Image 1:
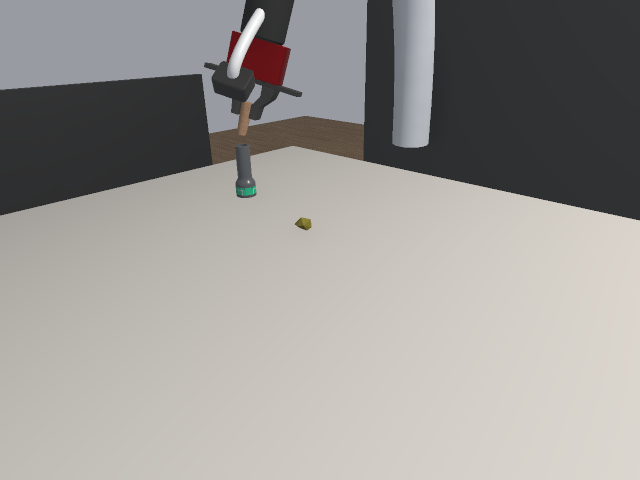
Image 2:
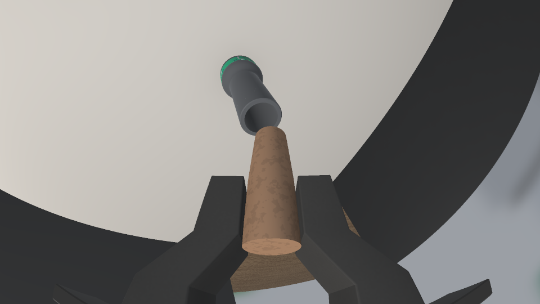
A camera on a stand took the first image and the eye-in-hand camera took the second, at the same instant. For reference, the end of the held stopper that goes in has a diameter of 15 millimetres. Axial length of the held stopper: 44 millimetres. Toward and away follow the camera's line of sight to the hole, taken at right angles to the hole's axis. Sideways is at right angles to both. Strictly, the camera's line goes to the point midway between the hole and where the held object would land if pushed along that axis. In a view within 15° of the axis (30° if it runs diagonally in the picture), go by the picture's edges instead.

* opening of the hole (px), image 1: (242, 145)
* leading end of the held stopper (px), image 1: (241, 134)
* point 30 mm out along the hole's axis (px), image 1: (240, 123)
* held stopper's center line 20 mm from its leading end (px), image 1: (244, 119)
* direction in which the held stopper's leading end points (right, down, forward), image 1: [-0.28, 0.88, 0.38]
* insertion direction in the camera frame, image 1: [0.01, 0.90, 0.43]
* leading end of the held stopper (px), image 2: (270, 138)
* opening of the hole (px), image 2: (261, 118)
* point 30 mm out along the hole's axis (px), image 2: (282, 160)
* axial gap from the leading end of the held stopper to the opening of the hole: 15.1 mm
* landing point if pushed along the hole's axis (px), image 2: (261, 119)
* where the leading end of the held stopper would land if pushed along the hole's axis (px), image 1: (242, 145)
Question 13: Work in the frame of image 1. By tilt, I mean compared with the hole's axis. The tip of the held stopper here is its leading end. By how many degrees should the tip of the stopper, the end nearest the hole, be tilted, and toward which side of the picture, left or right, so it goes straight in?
17° to the right
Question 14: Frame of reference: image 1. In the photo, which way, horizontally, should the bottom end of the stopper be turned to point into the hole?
Right
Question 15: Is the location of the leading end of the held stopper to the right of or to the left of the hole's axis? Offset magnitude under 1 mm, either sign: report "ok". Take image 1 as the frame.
ok
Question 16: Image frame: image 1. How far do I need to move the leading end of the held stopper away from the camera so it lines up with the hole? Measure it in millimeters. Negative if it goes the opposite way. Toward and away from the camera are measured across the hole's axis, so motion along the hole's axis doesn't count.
-0.8
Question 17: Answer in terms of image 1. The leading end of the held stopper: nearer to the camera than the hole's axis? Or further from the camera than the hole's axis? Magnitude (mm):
0.8 mm further
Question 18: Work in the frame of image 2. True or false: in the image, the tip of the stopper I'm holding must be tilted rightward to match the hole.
False
